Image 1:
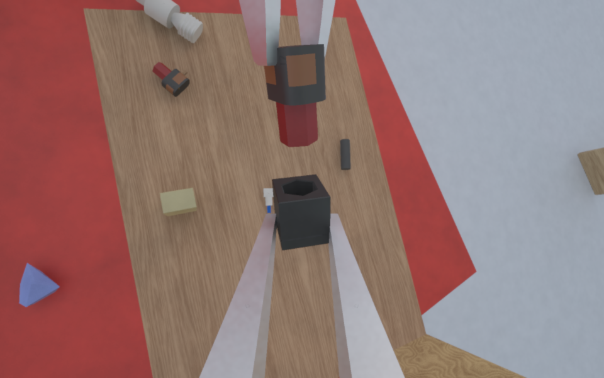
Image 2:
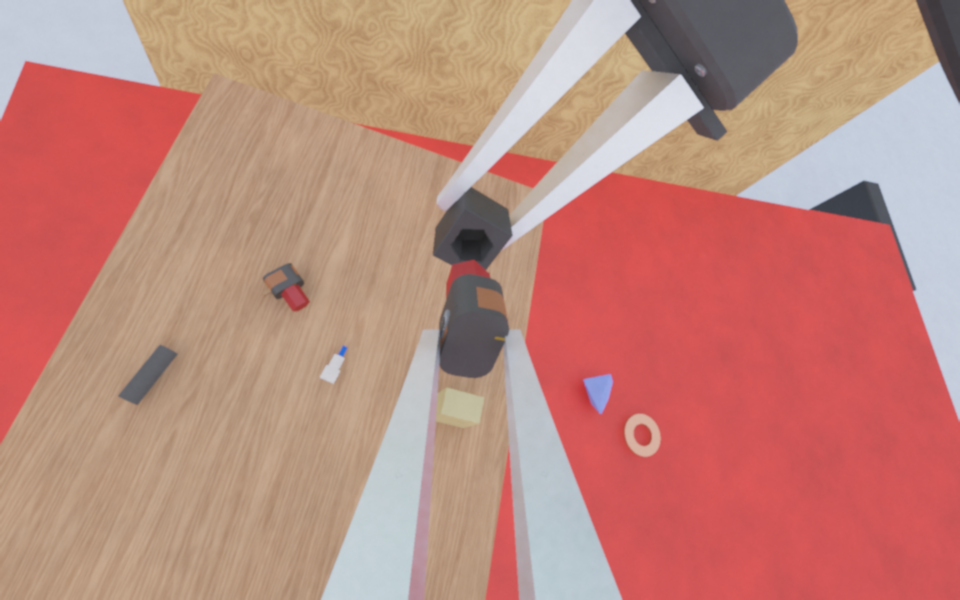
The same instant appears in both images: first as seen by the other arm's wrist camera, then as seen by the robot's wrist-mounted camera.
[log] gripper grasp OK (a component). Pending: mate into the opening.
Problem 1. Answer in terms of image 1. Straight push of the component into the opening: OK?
Not yet. Tilt the component's back end 2° to the right, pivoting on its leading end. Twist it 16° clockwise, as seen from its back end. Move the component 0.8 mm to the left and 2.2 mm toward the viewer. Then slide it straight in.
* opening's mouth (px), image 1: (299, 187)
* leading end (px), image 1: (299, 141)
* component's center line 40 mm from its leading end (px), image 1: (291, 47)
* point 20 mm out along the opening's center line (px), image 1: (297, 149)
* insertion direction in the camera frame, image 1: [0.03, 0.89, 0.45]
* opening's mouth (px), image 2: (472, 246)
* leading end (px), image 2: (467, 277)
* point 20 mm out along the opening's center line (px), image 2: (472, 270)
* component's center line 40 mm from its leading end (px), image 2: (473, 345)
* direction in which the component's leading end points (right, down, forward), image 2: [-0.07, -0.61, 0.79]
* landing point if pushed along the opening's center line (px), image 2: (467, 248)
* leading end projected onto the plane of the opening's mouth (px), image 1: (300, 185)

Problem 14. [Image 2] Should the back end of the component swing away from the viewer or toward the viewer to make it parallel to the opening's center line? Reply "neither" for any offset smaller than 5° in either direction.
neither

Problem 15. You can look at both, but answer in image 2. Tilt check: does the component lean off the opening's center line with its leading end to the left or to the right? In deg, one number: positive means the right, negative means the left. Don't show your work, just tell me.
-2
